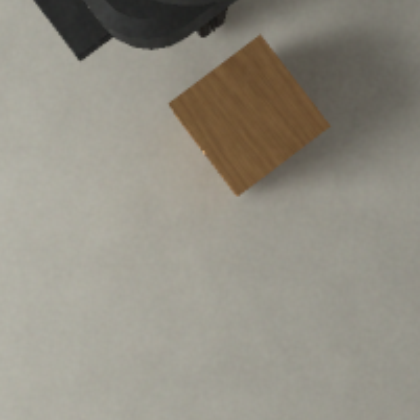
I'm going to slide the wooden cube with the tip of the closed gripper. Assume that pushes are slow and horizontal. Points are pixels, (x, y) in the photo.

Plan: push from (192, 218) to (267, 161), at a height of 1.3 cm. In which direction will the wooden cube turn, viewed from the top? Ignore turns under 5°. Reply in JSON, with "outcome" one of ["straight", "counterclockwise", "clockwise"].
{"outcome": "counterclockwise"}
